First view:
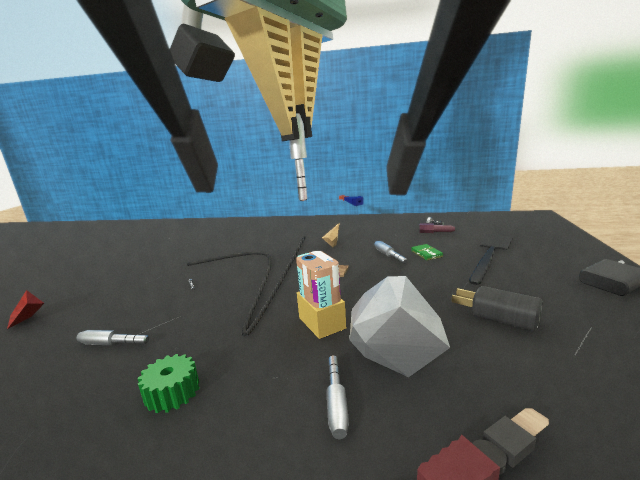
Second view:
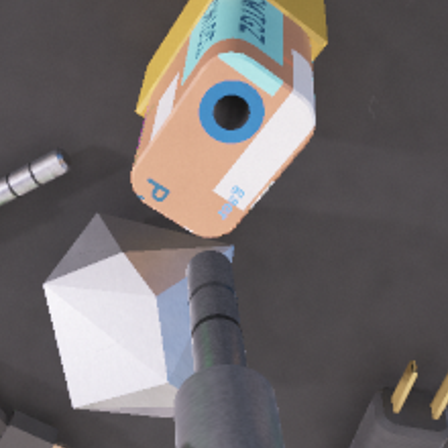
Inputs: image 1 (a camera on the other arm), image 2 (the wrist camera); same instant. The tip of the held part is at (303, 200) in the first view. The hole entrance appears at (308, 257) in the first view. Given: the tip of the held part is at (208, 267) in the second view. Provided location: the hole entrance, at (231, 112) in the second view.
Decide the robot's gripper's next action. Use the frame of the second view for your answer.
Tilt the held part's rear end 6 degrees left and 5 degrees away from the camera, pivoting on its tip. Move the held part 1.2 mm right. Then guide it straight in.
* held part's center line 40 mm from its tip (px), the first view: (297, 143)
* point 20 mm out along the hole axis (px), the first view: (306, 233)
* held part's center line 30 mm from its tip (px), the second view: (224, 404)
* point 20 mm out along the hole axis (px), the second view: (226, 170)
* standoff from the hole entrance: 45.8 mm
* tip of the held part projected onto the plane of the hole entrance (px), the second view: (224, 114)
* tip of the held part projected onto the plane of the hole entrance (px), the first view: (308, 258)

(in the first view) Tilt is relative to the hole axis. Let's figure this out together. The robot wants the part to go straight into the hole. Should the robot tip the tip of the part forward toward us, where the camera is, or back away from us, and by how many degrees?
Back away from us, 8 degrees.

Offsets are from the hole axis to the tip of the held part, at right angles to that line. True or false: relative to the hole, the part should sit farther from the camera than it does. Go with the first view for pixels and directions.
True

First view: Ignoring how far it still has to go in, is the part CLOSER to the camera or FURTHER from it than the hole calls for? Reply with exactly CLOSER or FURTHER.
CLOSER
